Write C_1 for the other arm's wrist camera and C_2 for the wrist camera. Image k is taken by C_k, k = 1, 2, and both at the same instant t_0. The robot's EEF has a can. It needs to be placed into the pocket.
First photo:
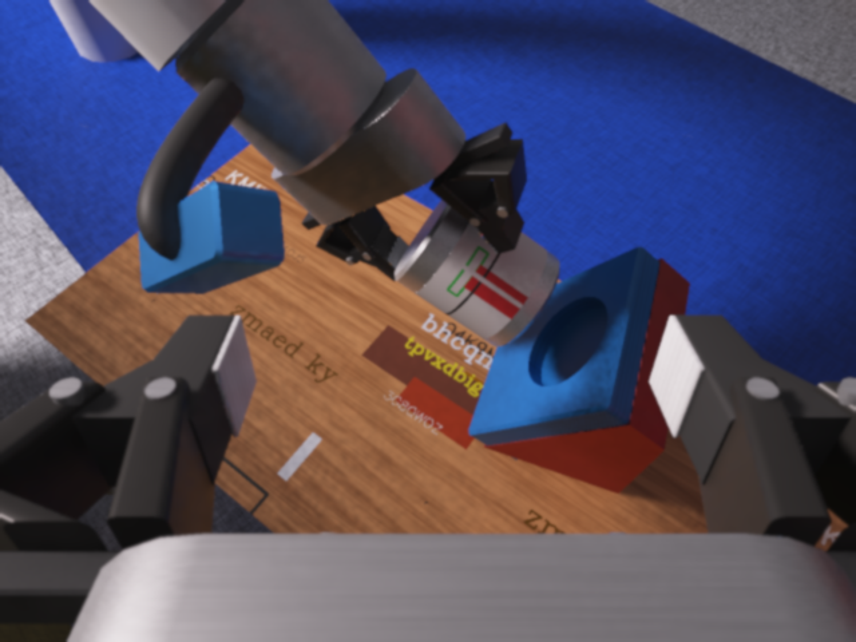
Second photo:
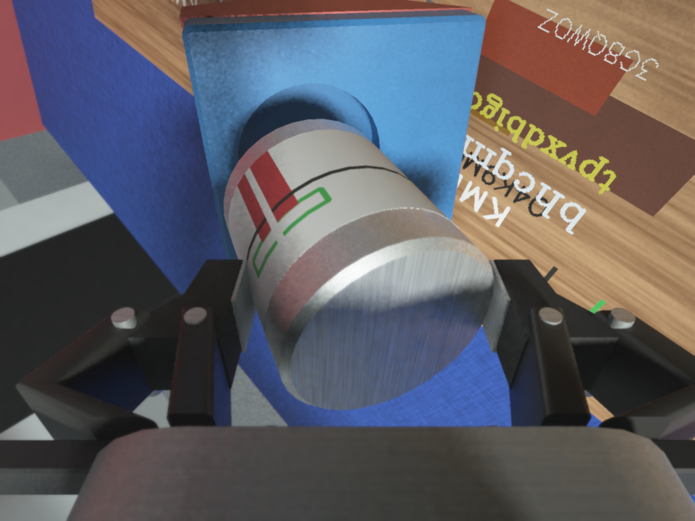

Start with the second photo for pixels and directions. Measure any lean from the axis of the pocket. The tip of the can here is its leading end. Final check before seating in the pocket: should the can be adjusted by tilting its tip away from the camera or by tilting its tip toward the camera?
It should be adjusted by tilting its tip 6° away from the camera.
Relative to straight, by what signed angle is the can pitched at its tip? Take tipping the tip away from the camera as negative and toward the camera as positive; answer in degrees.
+6°
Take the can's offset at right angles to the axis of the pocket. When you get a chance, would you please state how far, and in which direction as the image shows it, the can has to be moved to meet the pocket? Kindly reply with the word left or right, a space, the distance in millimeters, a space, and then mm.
right 7 mm
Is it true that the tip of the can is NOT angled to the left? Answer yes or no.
no
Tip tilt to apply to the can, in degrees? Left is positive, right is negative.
-6°
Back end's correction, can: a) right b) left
b
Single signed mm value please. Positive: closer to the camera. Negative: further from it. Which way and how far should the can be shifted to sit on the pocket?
-5
